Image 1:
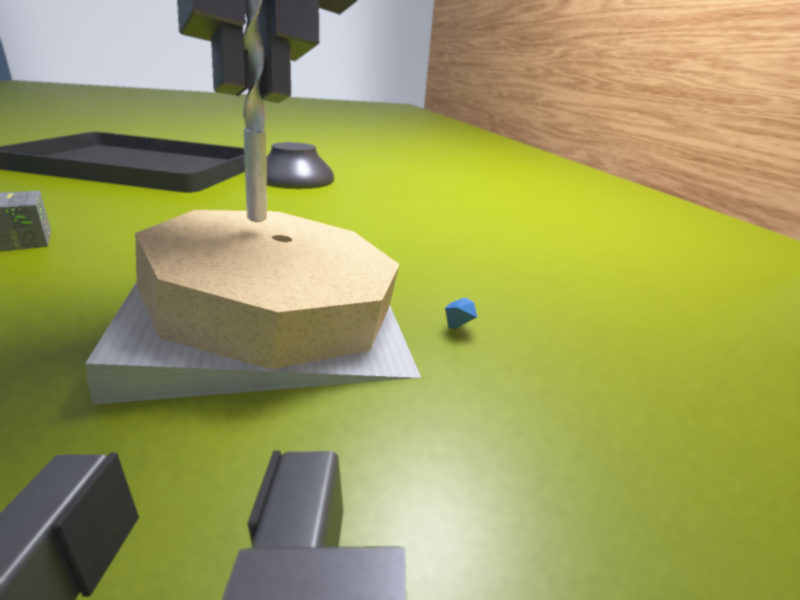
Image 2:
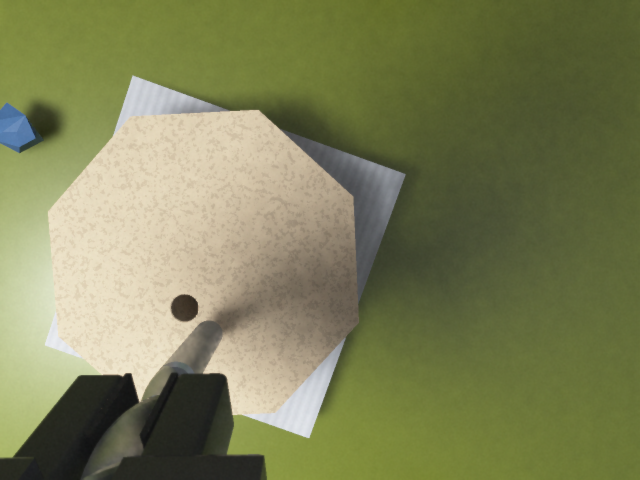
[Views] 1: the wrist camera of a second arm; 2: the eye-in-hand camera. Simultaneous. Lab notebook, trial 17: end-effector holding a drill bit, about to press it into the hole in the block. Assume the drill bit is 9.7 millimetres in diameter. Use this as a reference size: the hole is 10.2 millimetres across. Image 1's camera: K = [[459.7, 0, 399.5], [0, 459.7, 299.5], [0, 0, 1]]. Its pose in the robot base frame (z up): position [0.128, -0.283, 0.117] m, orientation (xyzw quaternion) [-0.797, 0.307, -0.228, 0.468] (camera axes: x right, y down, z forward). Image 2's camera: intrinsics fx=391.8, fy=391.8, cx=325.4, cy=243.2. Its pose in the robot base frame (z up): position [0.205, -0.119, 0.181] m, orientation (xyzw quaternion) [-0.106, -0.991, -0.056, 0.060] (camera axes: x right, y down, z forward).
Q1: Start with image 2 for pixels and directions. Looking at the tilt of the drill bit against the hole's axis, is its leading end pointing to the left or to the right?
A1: left

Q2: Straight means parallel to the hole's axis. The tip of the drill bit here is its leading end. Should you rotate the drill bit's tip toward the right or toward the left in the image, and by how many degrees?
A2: Toward the right, 6.2°

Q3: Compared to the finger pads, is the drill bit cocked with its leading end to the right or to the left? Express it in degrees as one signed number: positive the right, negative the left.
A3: -6.2

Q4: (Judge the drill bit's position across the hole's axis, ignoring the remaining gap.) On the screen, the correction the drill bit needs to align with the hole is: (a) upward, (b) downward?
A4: (a) upward

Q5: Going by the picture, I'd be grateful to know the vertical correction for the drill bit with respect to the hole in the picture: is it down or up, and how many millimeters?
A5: Up, 7.5 mm

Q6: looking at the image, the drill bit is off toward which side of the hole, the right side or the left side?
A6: the right side
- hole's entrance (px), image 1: [282, 238]
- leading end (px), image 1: [256, 219]
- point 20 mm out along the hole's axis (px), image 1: [286, 199]
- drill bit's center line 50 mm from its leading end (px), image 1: [254, 112]
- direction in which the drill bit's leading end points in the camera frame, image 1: [-0.13, 0.87, 0.48]
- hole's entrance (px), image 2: [184, 308]
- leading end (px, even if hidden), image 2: [209, 333]
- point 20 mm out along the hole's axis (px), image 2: [161, 321]
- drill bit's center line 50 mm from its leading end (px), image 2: [166, 394]
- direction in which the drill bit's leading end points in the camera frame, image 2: [-0.10, -0.05, 0.99]
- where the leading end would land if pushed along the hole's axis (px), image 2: [214, 328]
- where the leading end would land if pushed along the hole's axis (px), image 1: [255, 232]
